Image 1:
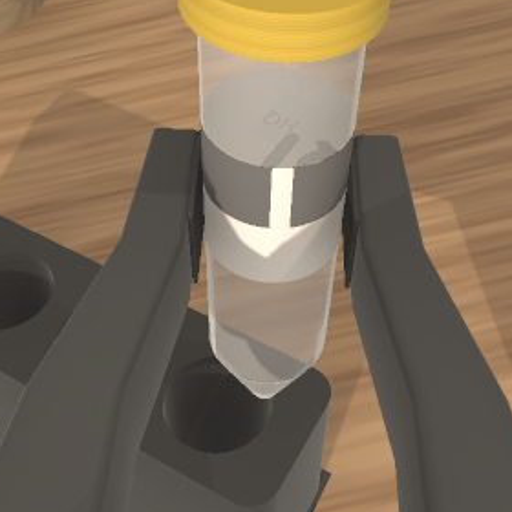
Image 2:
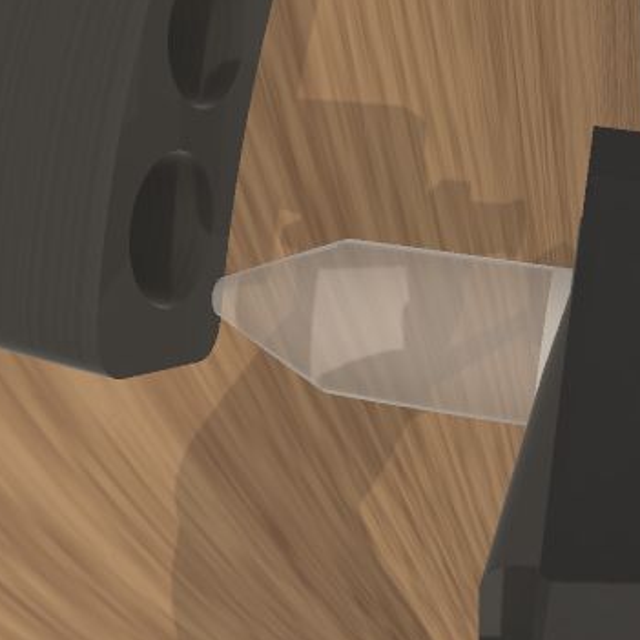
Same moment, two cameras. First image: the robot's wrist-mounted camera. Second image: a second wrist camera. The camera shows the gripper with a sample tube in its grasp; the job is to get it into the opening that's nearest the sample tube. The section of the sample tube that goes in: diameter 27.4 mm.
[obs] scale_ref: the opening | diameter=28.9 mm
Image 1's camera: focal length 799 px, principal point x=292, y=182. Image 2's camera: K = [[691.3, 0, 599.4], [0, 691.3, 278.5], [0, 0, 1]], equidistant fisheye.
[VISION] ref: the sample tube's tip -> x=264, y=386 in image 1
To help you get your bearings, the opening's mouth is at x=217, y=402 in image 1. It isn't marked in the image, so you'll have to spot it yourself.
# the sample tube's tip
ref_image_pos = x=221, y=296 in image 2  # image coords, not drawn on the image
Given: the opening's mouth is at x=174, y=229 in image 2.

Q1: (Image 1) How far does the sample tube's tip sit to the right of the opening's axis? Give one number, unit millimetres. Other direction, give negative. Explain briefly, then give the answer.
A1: Tip at x=264, y=386, opening at x=217, y=402
Gap along the axis ≈ 8.6 mm
Pushed straight in, it lands at x=264, y=404
Its miss has a component of 46.7 px right
Scale that way ≈ 3.77 px/mm
Offset = 46.7 / 3.77 = 12.4 mm
Final answer: 12.4
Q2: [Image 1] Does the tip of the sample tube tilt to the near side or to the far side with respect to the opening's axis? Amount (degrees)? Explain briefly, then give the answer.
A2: Tip at x=264, y=386
50 mm back along its center line: x=270, y=263
If it were straight, that would be at x=267, y=262
The difference has a component of 1.3 px to the near side
At about 3.62 px/mm, that's 1.3 / 3.62 = 0.4 mm
Its rear end leans asin(0.4 / 50) = 0° that way
Final answer: 0 degrees
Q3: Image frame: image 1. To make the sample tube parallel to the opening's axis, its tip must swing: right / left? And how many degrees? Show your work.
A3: Tip at x=264, y=386
50 mm back along its center line: x=270, y=263
If it were straight, that would be at x=267, y=262
The difference has a component of 2.8 px right
At about 4.67 px/mm, that's 2.8 / 4.67 = 0.6 mm
Its rear end leans asin(0.6 / 50) = 1° that way, so its tip points left
Final answer: 1 degree right
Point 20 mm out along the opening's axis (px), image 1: x=215, y=360
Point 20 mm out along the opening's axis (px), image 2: x=267, y=241
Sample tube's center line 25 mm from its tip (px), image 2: x=342, y=316
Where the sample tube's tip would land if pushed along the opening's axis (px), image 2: x=183, y=290
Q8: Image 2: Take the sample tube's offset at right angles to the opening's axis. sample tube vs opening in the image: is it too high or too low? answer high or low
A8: low
